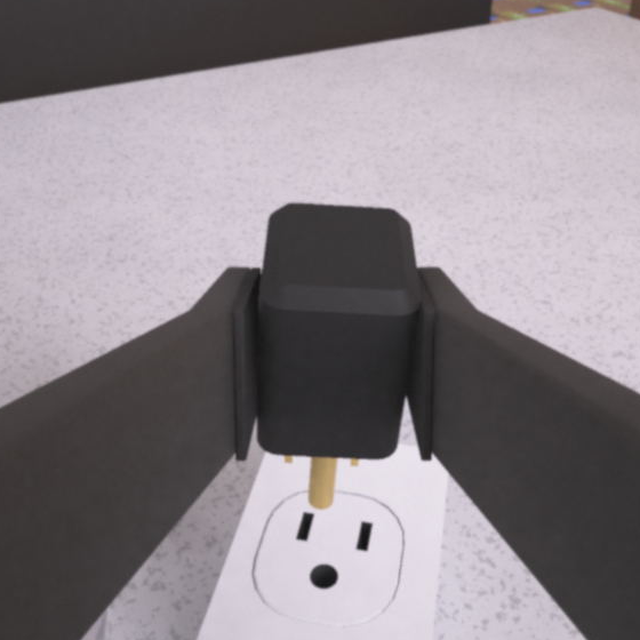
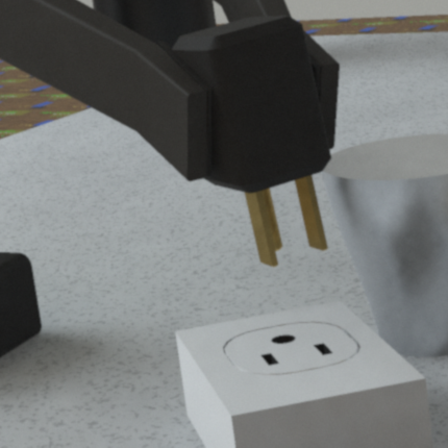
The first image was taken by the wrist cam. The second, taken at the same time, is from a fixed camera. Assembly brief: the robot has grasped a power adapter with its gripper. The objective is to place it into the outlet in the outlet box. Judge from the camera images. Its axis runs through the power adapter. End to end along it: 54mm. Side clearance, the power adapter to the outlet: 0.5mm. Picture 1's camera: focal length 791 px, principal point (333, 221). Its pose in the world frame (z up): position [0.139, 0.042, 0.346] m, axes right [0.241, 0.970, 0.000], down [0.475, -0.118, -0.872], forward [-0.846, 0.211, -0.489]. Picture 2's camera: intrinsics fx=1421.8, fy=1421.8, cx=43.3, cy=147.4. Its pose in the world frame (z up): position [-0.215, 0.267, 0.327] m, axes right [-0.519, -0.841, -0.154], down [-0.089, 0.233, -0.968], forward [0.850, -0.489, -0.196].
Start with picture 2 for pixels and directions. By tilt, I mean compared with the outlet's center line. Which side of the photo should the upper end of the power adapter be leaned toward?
The right.
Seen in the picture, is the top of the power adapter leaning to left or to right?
left
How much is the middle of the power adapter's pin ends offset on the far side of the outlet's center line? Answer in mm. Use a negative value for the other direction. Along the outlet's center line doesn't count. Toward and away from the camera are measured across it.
1.0
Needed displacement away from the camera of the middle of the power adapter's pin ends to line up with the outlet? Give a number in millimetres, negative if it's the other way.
-1.0
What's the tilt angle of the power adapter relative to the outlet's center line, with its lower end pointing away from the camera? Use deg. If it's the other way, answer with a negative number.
-2
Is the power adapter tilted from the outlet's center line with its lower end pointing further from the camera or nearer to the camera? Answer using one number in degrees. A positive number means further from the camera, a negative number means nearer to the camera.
-2
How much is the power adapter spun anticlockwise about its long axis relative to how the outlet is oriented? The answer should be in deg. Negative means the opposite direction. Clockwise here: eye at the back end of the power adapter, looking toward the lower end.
11
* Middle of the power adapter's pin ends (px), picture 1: (321, 474)
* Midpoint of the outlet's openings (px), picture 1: (329, 551)
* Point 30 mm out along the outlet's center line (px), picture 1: (329, 444)
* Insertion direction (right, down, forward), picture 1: [0.00, 0.87, 0.49]
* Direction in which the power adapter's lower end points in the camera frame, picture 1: [-0.07, 0.83, 0.55]
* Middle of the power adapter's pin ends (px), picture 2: (284, 253)
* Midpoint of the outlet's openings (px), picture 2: (290, 347)
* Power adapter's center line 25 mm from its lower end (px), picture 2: (260, 149)
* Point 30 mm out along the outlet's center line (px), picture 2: (274, 224)
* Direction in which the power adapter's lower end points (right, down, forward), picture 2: [0.24, 0.96, 0.14]
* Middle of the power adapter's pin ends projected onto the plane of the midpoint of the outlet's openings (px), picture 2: (295, 345)
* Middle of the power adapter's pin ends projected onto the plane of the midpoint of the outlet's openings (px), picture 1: (321, 552)
